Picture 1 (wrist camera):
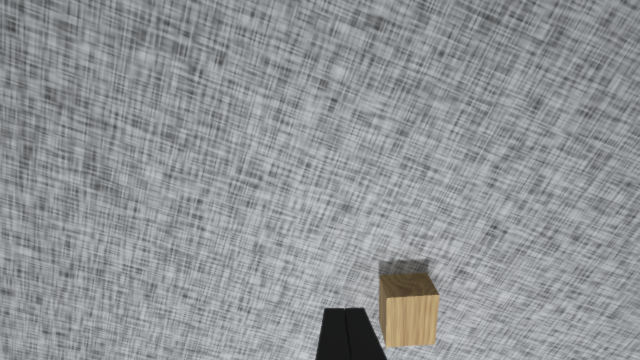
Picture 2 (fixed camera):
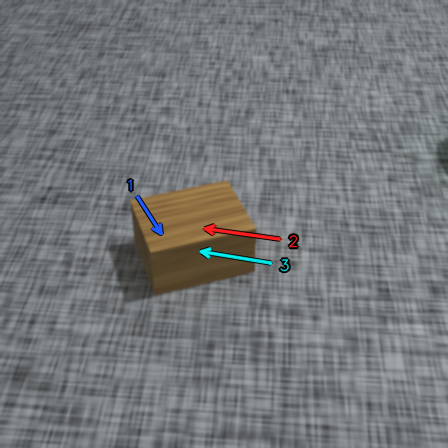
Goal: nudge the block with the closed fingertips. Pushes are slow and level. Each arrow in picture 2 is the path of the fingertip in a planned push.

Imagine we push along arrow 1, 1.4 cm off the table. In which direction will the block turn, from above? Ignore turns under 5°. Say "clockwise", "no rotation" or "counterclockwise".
counterclockwise
